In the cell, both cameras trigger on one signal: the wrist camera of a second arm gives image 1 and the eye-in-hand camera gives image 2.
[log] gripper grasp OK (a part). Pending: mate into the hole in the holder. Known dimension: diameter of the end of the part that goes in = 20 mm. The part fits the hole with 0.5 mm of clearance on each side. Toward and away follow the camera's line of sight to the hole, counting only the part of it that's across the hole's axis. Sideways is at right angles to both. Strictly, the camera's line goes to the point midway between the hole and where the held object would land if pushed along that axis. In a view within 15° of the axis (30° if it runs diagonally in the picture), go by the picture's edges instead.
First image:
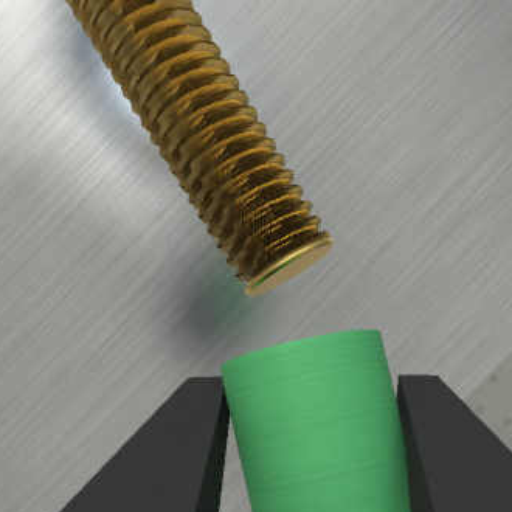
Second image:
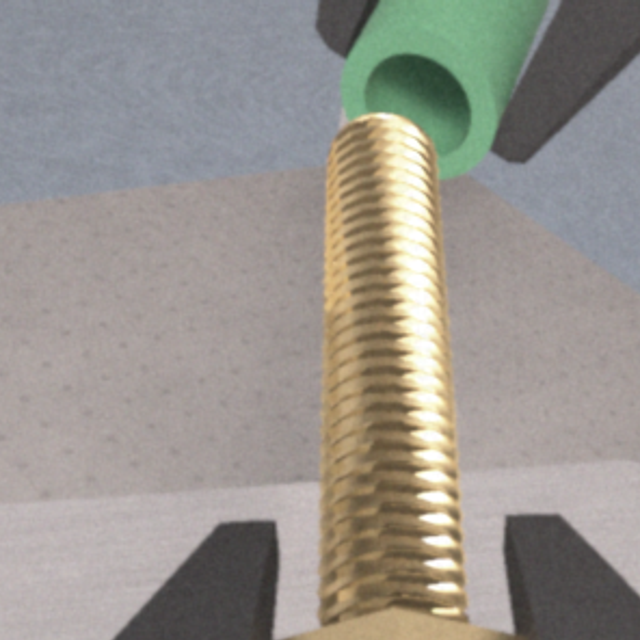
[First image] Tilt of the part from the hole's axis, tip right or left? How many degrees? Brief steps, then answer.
Tip at (291, 270)
50 mm back along its center line: (149, 35)
If it were straight, that would be at (234, 20)
The difference has a component of 84.5 px left
At about 5.34 px/mm, that's 84.5 / 5.34 = 15.8 mm
Its back end leans asin(15.8 / 50) = 18° that way, so its tip points right
Answer: right, 18 deg
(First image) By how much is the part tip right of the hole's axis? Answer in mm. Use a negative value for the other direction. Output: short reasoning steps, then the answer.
Tip at (291, 270), hole at (300, 351)
Gap along the axis ≈ 15.3 mm
Pushed straight in, it lands at (310, 349)
Its miss has a component of 9.3 px right
Scale that way ≈ 5.37 px/mm
Offset = 9.3 / 5.37 = 1.7 mm
Answer: +1.7
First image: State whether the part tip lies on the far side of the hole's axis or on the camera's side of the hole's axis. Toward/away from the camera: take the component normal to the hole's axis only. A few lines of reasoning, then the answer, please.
The first image: tip at (291, 270), hole at (300, 351)
The second image: tip at (382, 160), hole at (417, 108)
Let g be the gap along the axis, d the offset away from the first image's camera, and s the offset to the right in the first image
s ≈ 1.7 mm
In the first image it looks 15.1 mm out along the axis: 0.99 g - 0.12 d = 15.1
In the second image it looks 10.3 mm out along the axis: 0.61 g + 0.78 d + 0.11 s = 10.3
Solving: g = 15.4 mm, d = 0.9 mm
Answer: far side
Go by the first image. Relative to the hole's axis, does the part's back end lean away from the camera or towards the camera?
towards
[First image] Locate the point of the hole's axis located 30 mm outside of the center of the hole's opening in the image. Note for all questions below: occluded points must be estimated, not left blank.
(265, 196)
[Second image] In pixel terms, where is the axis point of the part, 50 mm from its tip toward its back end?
(387, 376)
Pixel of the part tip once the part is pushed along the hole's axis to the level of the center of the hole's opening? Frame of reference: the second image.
(407, 109)
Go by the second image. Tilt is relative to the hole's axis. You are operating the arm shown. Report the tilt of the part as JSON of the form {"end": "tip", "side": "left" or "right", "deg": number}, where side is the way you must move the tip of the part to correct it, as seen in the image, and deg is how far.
{"end": "tip", "side": "right", "deg": 17}
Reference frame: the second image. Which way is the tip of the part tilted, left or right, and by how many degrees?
Left, 17 degrees
